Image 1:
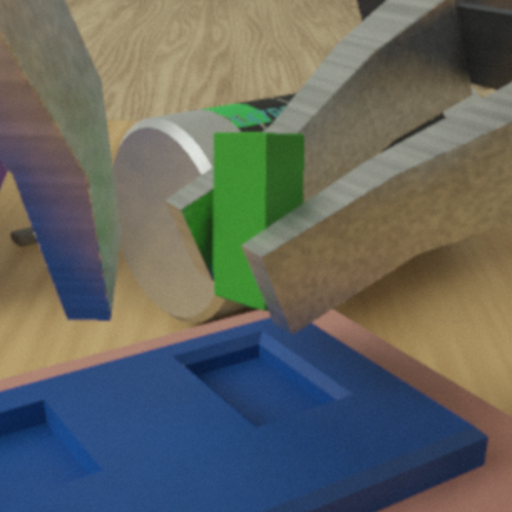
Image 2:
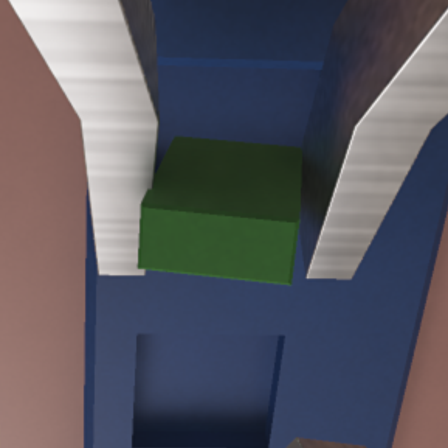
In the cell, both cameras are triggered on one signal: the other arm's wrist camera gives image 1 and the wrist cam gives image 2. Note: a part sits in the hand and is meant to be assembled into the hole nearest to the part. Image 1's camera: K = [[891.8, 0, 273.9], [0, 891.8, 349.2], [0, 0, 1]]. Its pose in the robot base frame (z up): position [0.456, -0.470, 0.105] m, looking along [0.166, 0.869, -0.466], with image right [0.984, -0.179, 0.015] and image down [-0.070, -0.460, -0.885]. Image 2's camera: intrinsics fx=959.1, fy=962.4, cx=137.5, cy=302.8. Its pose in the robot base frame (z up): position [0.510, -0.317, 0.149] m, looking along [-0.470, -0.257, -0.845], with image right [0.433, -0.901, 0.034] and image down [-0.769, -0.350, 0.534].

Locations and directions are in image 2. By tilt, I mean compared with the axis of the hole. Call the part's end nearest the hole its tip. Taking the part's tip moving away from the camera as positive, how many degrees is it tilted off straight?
11°
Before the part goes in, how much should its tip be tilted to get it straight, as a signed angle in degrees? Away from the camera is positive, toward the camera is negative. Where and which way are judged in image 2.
-11°
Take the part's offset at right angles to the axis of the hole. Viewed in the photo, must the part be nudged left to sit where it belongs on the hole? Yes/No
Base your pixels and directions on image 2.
No
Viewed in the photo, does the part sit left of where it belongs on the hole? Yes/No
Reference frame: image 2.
Yes
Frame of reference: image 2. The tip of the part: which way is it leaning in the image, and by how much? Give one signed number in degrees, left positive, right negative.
-8°
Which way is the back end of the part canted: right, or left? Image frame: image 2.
It's canted left.
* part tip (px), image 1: [256, 301]
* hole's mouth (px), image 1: [259, 374]
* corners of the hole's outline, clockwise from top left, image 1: [184, 357], [259, 336], [339, 392], [259, 419]
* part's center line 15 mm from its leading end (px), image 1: [257, 201]
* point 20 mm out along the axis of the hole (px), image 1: [260, 254]
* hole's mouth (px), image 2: [231, 127]
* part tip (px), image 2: [235, 168]
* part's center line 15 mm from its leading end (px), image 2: [225, 210]
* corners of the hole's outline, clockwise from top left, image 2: [144, 68], [327, 73], [311, 182], [140, 178]
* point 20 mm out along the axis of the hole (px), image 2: [253, 199]
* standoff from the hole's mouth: 12.1 mm
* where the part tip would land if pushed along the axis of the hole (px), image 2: [224, 127]
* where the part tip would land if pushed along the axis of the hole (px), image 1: [255, 372]
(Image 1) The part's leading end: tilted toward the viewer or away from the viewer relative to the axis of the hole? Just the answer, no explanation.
toward
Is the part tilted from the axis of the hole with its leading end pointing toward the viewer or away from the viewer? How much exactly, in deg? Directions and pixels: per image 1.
14° toward
